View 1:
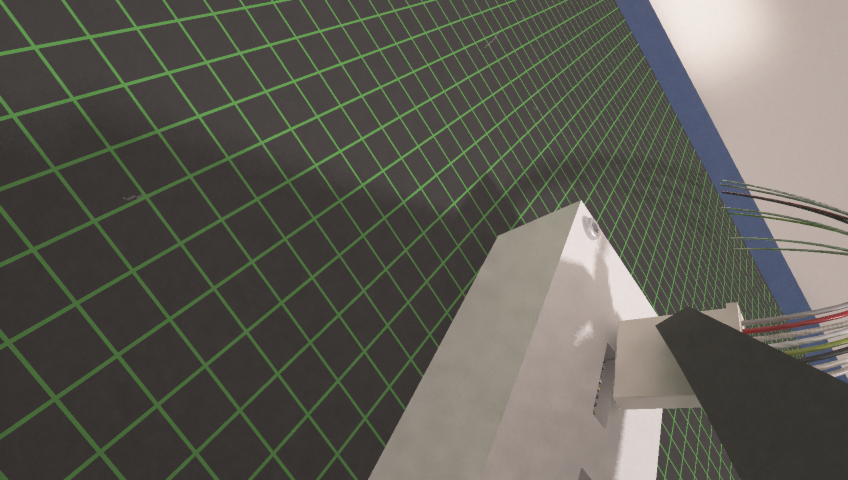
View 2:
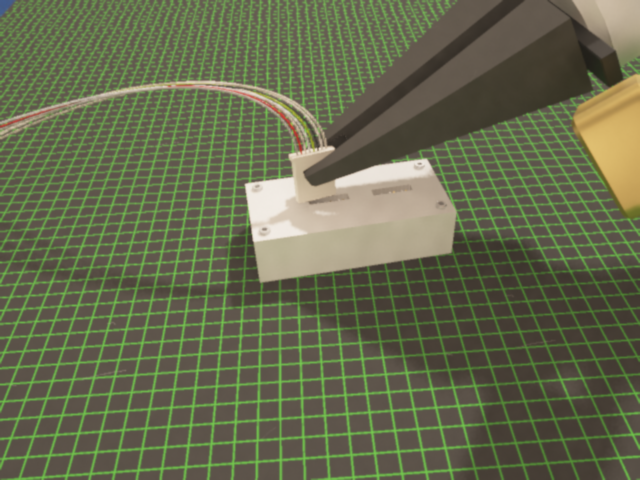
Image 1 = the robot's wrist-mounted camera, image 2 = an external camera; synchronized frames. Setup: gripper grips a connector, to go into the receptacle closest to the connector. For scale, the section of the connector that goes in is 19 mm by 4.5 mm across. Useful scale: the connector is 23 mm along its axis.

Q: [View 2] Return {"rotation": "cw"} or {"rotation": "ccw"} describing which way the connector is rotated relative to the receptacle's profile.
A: {"rotation": "ccw"}

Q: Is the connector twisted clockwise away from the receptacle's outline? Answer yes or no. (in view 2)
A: No

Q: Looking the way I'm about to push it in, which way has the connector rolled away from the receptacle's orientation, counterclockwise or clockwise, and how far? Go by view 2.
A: Counterclockwise, 11°.

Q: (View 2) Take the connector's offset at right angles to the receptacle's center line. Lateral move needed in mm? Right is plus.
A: 6 mm

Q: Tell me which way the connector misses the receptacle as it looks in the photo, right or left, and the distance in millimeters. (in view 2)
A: Left, 6 millimeters

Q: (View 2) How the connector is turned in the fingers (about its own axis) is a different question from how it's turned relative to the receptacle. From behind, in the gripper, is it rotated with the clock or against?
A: against

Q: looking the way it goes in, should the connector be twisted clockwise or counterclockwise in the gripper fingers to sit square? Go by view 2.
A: clockwise

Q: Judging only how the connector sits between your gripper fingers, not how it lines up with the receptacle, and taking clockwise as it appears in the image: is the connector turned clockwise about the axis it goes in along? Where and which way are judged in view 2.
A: No

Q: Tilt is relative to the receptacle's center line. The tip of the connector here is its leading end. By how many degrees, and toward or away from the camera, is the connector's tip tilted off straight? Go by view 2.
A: 10 degrees, toward the camera.

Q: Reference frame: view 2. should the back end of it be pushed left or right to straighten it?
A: right
